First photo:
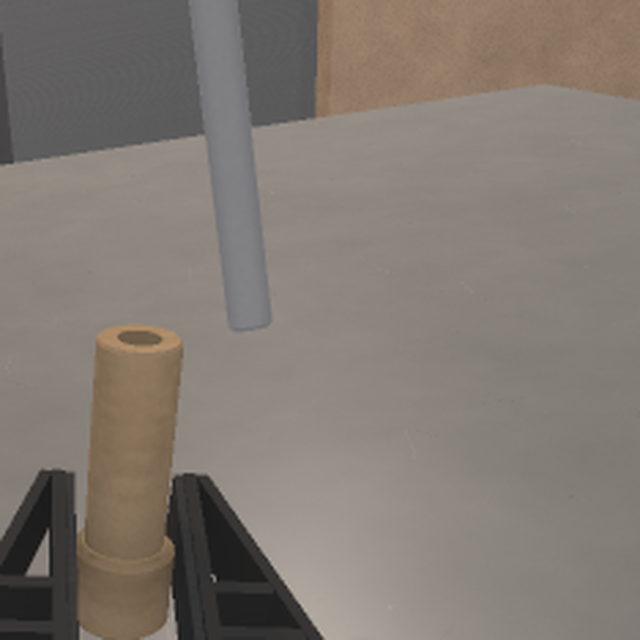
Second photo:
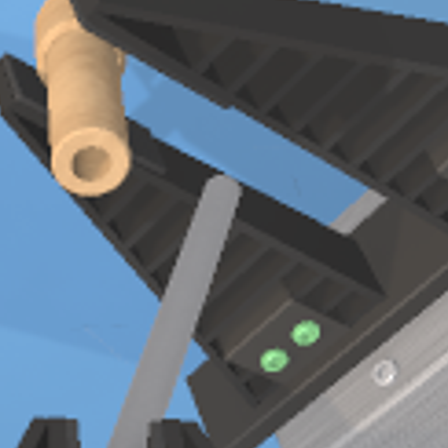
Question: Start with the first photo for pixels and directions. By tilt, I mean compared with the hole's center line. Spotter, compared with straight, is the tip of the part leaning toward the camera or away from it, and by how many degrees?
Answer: Toward the camera, 12°
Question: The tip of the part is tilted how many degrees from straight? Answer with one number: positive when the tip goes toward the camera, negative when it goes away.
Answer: +12°
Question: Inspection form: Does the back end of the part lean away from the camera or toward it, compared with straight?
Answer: The back end leans 12° away from the camera.
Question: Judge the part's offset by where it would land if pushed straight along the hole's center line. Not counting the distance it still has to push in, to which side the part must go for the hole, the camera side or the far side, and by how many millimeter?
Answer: To the far side, 12 mm.
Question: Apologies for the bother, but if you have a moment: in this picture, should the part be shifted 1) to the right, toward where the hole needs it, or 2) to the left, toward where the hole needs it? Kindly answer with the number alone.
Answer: 2
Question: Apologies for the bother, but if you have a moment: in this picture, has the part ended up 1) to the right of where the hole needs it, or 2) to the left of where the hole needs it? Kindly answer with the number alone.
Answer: 1
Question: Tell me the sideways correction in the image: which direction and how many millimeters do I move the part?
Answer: Left, 12 mm
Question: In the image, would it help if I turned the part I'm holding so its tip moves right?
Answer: No
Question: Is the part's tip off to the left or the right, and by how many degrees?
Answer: The right, 13°
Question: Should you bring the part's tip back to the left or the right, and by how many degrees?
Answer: The left, 13°
